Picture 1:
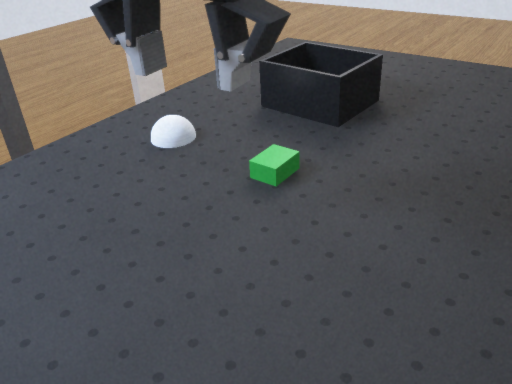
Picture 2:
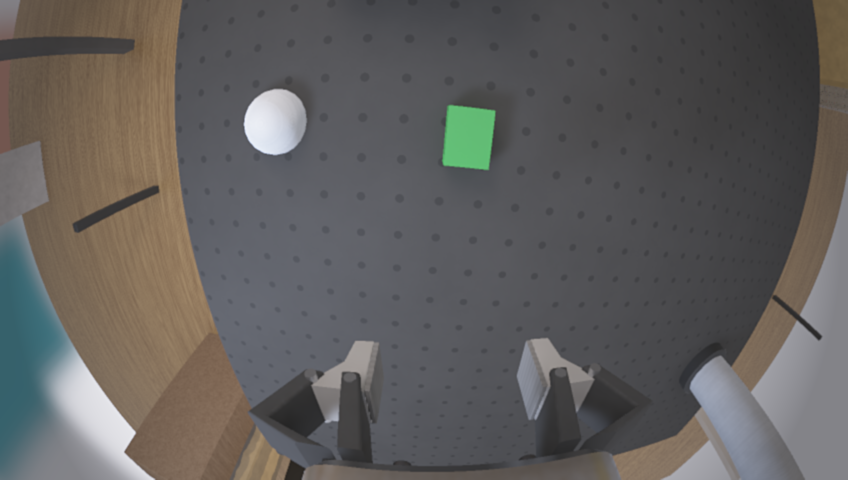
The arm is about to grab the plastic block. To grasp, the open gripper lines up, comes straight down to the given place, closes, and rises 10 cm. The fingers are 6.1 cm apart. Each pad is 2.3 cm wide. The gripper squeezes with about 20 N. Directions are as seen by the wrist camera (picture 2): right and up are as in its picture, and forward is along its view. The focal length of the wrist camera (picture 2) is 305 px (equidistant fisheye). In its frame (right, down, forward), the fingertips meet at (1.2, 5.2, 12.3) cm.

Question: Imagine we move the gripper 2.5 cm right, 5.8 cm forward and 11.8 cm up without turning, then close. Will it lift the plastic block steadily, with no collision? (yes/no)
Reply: yes

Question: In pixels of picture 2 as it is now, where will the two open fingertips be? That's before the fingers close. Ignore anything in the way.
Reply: (434, 134) and (529, 138)

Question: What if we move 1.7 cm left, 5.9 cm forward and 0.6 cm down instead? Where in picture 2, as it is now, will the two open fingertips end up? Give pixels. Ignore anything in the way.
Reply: (368, 333) and (466, 334)

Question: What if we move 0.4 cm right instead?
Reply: (390, 361) and (529, 358)
